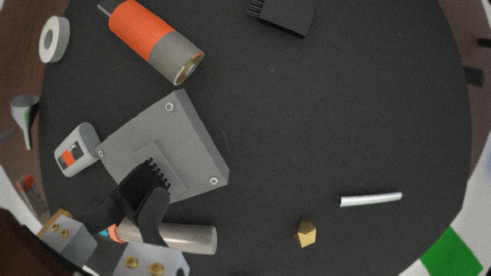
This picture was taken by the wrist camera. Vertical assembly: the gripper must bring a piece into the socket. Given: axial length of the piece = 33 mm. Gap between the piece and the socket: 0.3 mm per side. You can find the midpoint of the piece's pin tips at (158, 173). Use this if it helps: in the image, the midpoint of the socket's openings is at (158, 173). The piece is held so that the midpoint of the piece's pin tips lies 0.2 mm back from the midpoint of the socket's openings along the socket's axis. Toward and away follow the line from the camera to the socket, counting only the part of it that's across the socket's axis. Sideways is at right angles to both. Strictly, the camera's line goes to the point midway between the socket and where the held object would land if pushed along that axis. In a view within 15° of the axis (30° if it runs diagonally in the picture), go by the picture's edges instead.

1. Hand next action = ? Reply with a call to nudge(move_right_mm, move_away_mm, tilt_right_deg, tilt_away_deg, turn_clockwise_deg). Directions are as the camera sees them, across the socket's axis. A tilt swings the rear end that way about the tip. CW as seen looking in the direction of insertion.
nudge(-0.1, 0.0, 0, 0, 0)
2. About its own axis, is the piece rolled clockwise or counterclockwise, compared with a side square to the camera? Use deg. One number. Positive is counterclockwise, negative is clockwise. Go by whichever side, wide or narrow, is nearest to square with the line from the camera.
-22
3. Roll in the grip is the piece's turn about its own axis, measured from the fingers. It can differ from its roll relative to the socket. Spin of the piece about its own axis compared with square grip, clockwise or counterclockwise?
counterclockwise
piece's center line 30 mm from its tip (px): (132, 209)
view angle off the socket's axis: 42°
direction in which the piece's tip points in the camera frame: [0.00, -0.34, 0.94]
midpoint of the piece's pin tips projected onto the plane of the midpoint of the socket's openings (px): (158, 173)
